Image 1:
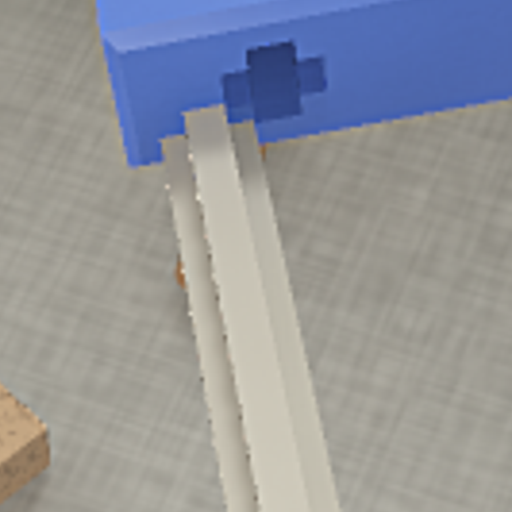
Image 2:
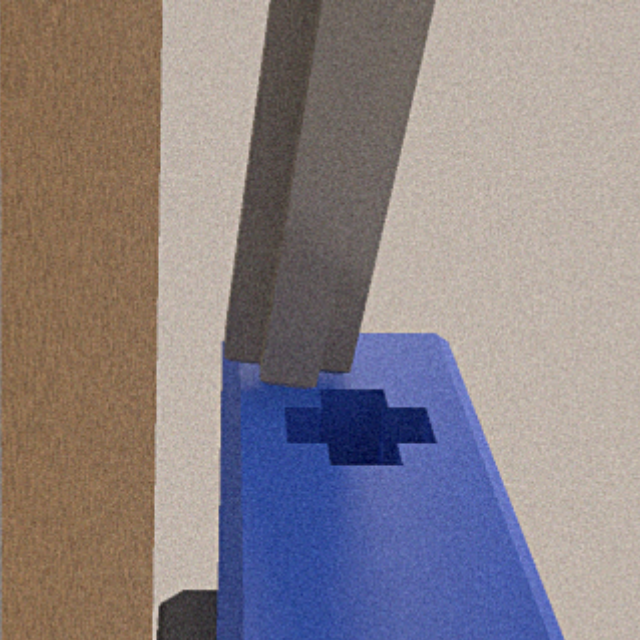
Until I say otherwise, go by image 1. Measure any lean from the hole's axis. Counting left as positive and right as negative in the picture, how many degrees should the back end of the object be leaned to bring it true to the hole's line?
2°
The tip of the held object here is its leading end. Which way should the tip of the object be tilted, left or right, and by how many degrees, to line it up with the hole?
Right, 2 degrees
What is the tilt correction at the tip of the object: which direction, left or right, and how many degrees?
Right, 2°
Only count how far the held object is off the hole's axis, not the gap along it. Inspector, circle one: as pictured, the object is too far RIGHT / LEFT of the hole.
Left
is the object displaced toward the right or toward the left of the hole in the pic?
toward the left
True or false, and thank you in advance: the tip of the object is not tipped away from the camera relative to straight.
False
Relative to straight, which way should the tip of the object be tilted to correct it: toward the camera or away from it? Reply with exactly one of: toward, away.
toward
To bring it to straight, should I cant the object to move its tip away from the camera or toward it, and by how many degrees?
Tip toward the camera, 7°
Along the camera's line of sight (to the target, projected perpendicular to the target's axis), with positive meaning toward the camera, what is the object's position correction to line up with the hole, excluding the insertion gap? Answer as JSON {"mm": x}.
{"mm": 4}
